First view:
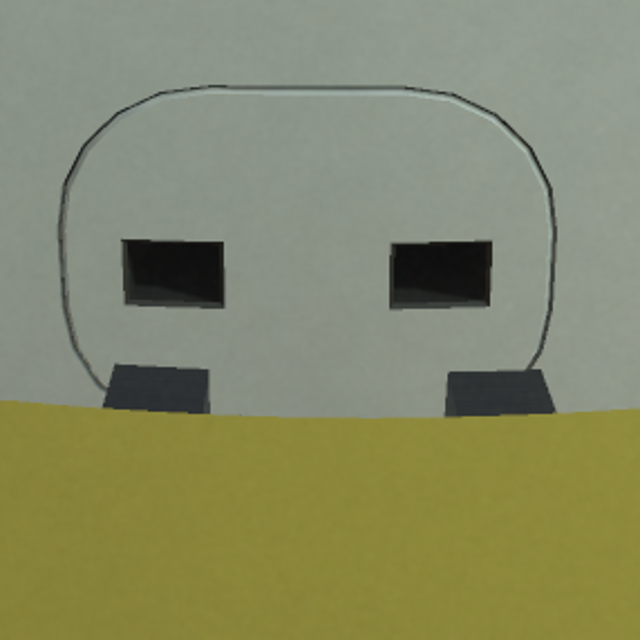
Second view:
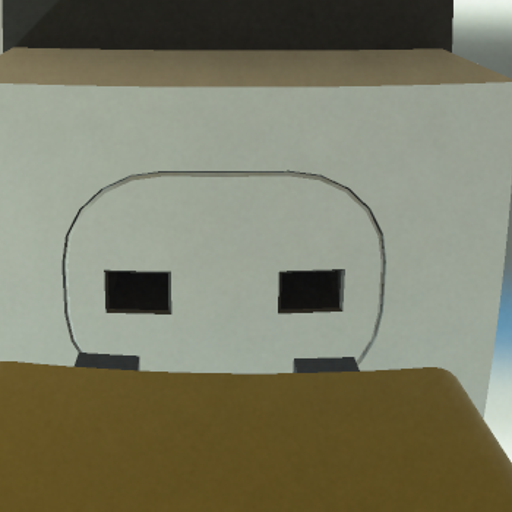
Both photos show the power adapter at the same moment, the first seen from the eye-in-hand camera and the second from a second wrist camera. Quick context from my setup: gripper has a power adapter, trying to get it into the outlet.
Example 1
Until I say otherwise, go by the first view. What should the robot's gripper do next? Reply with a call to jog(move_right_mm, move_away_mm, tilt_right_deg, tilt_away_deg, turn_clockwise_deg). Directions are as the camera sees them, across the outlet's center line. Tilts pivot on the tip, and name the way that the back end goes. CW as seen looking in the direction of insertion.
jog(-1.5, 0.0, 0, -3, -1)

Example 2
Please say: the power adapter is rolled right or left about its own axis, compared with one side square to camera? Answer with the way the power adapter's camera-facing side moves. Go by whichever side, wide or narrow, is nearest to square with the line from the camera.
Right

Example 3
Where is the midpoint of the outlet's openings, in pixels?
(306, 276)

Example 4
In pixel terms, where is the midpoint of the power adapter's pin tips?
(327, 393)

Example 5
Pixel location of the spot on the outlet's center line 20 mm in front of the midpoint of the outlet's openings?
(306, 392)

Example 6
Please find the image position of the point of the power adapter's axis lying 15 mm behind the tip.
(333, 526)

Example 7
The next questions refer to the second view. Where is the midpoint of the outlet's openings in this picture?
(225, 293)

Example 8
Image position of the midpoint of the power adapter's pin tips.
(216, 372)

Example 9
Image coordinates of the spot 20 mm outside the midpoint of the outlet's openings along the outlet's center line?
(230, 371)

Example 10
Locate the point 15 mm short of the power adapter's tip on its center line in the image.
(218, 449)

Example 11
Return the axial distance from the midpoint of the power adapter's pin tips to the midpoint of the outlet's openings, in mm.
20.2

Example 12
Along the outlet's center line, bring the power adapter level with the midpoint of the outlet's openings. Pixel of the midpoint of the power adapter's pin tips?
(213, 293)

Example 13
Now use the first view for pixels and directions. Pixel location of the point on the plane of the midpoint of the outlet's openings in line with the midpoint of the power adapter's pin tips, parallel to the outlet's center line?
(324, 276)

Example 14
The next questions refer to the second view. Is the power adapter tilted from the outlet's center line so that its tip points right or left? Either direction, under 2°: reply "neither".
neither
